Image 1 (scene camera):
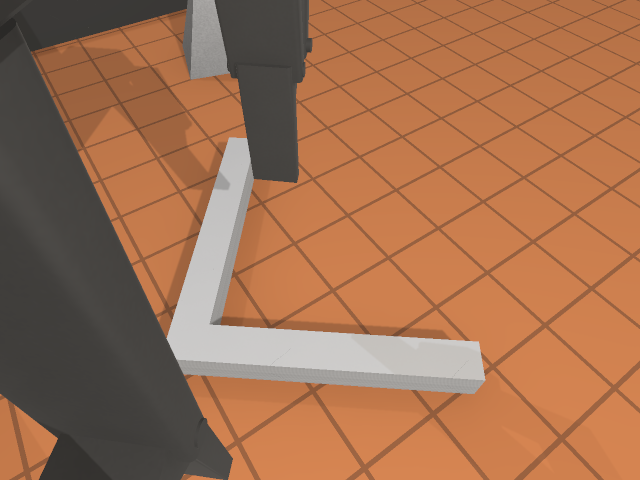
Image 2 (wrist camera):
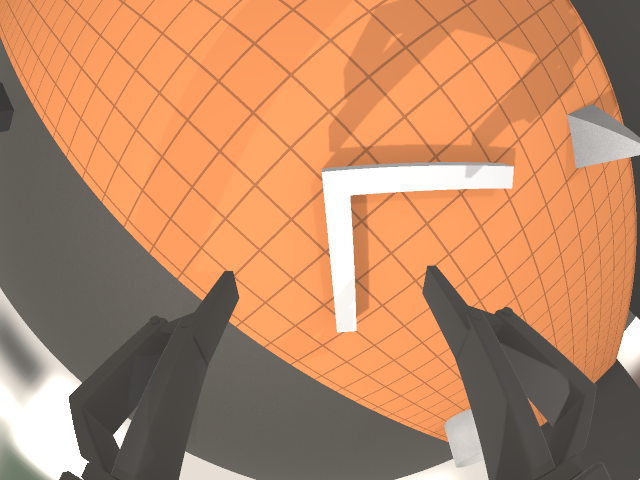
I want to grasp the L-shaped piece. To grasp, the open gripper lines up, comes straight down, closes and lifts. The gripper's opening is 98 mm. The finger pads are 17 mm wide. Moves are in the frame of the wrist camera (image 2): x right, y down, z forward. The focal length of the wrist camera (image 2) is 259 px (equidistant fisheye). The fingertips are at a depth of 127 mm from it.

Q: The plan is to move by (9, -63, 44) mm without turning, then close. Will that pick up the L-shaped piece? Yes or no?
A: No
